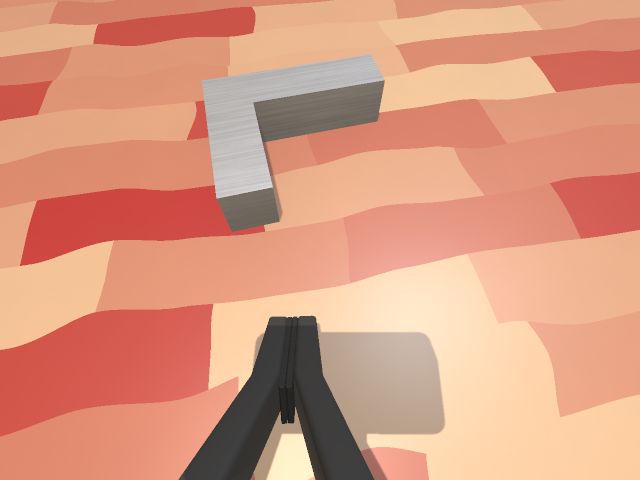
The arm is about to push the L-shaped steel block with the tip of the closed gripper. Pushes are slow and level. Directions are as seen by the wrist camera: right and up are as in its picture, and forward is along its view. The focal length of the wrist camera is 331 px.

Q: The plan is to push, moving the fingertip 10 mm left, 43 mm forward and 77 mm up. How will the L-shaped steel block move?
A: It slides along with almost no turn.

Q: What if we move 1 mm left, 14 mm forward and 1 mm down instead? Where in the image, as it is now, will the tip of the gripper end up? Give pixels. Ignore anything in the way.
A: [294, 325]

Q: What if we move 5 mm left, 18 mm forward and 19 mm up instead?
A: [285, 277]
